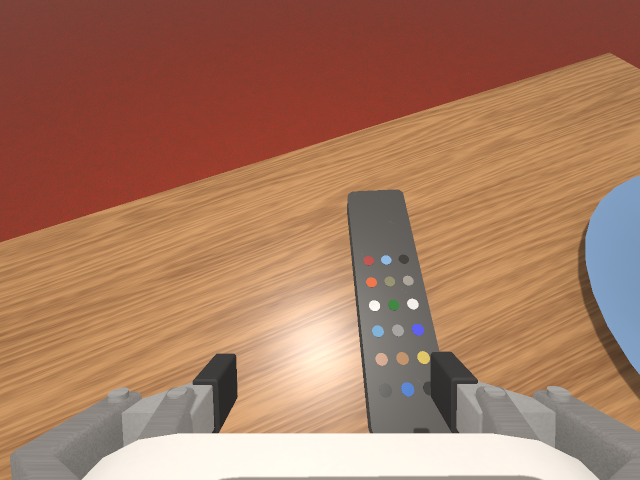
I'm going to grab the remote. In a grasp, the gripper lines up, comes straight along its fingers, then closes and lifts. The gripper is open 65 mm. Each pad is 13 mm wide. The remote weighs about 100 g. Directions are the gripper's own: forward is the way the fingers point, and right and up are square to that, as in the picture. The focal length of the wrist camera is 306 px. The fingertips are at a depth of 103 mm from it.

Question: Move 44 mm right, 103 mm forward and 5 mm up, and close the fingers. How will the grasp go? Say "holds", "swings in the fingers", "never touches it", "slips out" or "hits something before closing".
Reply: holds

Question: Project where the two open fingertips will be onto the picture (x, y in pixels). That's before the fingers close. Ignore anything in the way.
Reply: (348, 291) and (446, 290)
